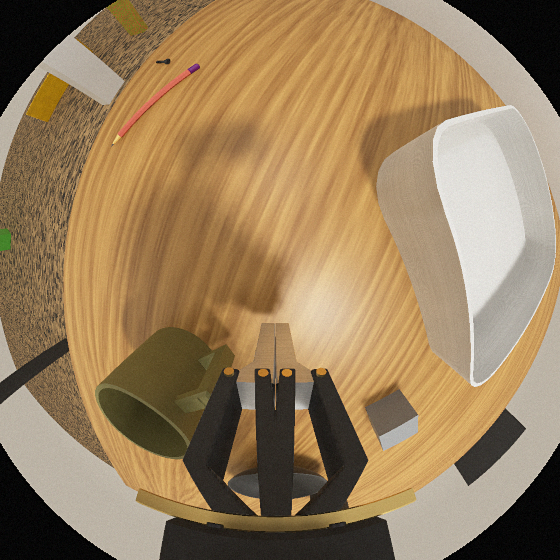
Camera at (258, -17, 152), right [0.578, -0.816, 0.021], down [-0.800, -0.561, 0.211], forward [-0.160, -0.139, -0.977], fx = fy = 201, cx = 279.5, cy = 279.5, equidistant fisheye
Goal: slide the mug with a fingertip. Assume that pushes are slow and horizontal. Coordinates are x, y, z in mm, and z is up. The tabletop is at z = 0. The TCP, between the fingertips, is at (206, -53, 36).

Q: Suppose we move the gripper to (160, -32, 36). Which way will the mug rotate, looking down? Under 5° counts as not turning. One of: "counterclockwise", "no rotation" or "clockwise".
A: no rotation

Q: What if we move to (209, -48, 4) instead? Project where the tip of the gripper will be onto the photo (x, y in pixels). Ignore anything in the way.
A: (271, 310)

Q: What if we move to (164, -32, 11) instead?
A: (224, 344)

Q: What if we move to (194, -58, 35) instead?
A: (271, 352)

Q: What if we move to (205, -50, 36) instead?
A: (270, 335)

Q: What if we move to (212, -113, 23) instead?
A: (341, 359)

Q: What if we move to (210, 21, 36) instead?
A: (182, 266)
